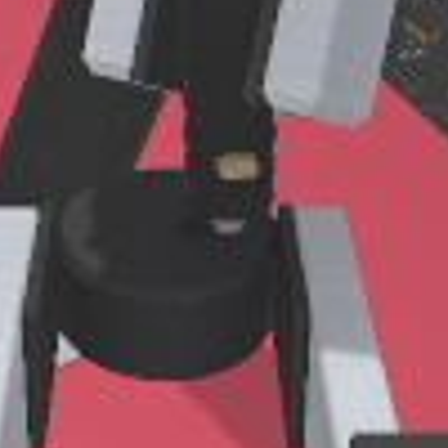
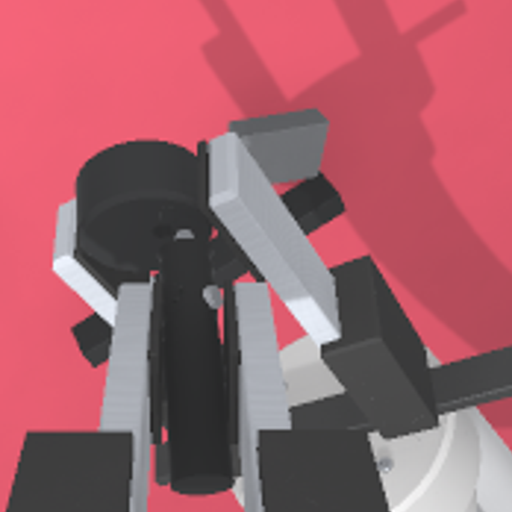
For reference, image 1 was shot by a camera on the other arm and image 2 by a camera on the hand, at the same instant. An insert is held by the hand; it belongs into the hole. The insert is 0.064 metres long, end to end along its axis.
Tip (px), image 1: [228, 226]
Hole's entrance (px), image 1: [196, 226]
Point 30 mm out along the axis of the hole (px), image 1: [203, 43]
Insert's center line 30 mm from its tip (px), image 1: [230, 41]
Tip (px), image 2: [183, 233]
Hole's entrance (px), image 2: [162, 231]
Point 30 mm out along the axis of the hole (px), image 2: [173, 339]
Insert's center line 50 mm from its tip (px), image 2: [198, 426]
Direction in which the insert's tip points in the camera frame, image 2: [-0.05, -0.90, 0.43]
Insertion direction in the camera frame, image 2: [-0.08, -0.89, 0.45]
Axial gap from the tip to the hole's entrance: 2 mm
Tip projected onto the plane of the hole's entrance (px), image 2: [183, 228]
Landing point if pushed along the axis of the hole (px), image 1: [228, 235]
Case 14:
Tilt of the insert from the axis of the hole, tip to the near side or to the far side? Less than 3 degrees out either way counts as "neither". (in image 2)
neither
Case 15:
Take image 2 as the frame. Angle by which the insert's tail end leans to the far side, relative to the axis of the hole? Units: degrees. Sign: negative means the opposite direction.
1.0
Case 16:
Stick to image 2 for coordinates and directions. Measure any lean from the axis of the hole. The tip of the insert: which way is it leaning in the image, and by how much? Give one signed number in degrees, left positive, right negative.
-1.8°
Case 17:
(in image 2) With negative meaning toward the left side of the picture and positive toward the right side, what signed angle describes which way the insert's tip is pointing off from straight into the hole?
+1.8°
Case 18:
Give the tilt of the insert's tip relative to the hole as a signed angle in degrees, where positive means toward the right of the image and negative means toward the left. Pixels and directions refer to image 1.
+2.1°
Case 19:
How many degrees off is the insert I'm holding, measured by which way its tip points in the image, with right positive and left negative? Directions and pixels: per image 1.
2.1°
